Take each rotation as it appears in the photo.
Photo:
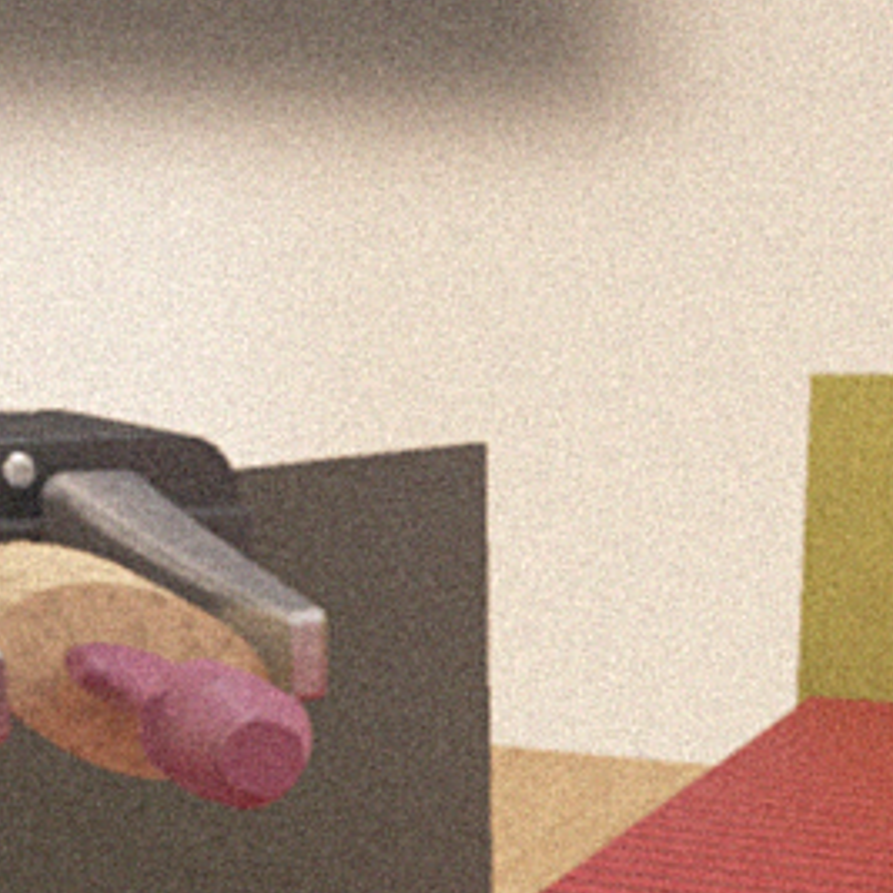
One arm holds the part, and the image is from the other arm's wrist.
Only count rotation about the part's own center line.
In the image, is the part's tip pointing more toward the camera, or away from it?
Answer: Toward

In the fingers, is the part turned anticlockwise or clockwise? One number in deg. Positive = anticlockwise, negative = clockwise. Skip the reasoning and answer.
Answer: -26.1
